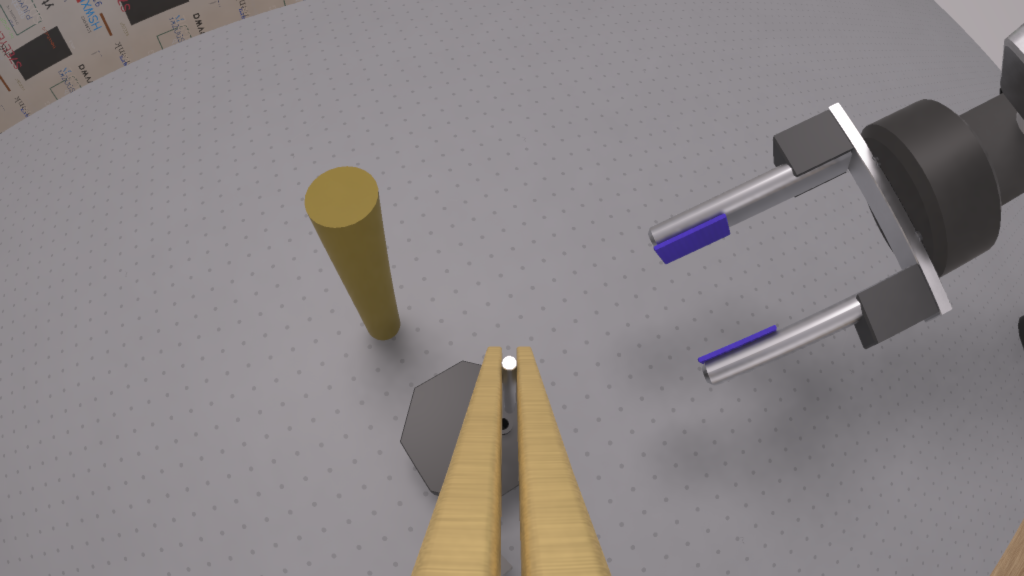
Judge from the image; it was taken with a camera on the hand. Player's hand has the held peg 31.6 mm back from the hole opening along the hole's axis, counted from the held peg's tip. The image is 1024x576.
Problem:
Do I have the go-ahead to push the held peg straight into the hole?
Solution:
Not yet. Swing the held peg's back end 5.5° to the right, pivoting on its tip. Then push it straight in.
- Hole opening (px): (502, 423)
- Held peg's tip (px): (509, 408)
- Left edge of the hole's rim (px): (496, 423)
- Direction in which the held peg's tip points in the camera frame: [-0.01, 0.42, 0.91]
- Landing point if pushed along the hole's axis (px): (502, 423)
